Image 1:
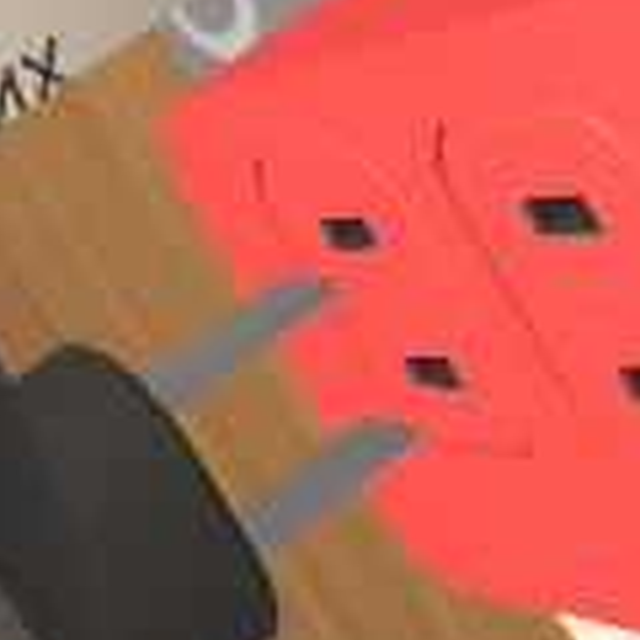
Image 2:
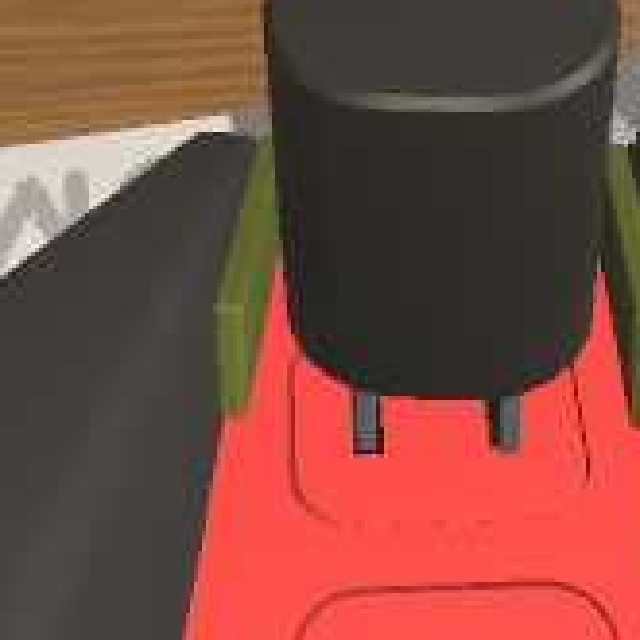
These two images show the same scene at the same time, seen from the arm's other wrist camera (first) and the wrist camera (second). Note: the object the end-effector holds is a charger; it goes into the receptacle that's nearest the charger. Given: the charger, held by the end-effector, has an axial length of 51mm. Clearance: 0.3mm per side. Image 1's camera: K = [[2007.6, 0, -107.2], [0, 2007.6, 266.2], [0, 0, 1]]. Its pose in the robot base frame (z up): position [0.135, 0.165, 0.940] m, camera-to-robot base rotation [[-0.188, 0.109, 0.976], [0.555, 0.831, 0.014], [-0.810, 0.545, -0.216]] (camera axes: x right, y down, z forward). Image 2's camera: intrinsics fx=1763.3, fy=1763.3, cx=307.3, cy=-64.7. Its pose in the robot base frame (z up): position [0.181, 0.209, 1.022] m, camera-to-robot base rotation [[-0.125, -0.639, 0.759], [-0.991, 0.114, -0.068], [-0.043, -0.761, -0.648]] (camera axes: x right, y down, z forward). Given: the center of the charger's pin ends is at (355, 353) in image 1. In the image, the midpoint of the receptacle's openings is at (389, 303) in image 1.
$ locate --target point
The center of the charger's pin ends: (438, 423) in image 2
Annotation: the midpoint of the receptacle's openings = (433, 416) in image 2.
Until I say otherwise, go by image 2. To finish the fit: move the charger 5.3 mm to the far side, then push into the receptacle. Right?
Not yet. Roll the charger 5° counterclockwise, as seen from its tail end. Then make that move, and guide it straight in.
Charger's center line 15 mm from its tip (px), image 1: (196, 469)
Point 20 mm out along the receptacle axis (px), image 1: (186, 450)
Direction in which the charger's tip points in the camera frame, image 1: [0.81, -0.55, 0.21]
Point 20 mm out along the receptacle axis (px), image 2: (434, 283)
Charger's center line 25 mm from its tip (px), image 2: (439, 244)
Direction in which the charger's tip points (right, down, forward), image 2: [0.05, 0.76, 0.64]
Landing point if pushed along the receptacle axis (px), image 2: (438, 465)
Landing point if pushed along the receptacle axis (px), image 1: (424, 303)
